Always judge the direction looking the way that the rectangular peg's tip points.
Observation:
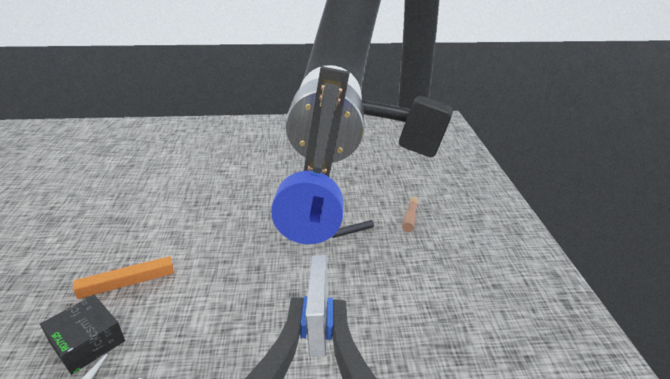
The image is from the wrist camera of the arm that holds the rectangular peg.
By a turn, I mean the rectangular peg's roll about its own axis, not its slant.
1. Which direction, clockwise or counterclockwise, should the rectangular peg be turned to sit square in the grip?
clockwise
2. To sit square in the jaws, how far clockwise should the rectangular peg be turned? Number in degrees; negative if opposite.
+7
